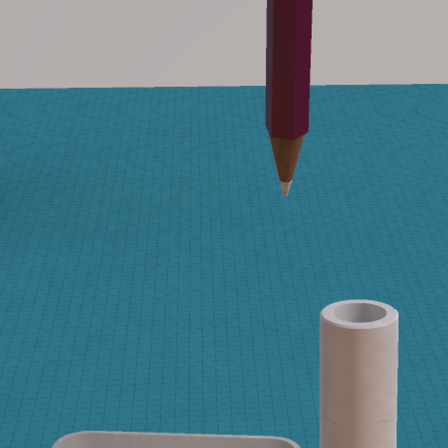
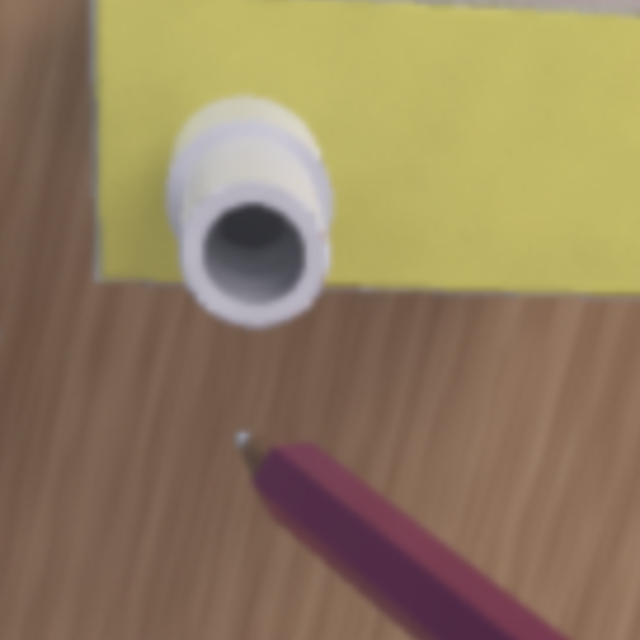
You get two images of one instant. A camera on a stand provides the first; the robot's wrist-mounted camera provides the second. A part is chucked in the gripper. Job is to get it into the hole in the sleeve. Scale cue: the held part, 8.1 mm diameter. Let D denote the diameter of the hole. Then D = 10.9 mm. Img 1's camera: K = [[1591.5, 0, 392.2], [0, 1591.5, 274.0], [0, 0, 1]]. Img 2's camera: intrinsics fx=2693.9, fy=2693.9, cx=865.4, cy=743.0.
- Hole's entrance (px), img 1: (359, 312)
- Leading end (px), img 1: (285, 195)
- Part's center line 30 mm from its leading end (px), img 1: (288, 57)
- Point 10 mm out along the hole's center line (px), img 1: (359, 264)
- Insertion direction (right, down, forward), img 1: [-0.02, 0.94, 0.34]
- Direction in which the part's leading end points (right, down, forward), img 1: [-0.06, 0.78, 0.62]
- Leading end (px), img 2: (239, 437)
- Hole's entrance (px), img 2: (254, 254)
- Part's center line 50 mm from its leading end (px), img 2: (437, 597)
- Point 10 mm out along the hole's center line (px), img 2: (255, 268)
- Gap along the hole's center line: 24.8 mm
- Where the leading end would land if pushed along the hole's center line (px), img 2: (237, 388)
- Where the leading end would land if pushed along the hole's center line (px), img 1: (286, 317)

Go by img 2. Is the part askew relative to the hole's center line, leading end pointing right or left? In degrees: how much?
Left, 18°

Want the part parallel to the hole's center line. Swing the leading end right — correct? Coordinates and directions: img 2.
Yes

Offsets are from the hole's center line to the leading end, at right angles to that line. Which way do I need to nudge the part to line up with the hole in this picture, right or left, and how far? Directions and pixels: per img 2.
Right, 2.8 mm

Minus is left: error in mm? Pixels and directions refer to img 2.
-2.8 mm

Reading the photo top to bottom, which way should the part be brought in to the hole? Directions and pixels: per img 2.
Toward the top

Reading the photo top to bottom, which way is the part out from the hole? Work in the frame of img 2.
Toward the bottom

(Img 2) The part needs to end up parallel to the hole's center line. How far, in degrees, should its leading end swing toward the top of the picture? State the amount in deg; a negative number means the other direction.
-5

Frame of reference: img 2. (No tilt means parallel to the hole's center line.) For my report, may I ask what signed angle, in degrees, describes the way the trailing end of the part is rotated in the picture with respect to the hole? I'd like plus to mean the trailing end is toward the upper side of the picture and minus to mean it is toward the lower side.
-5°
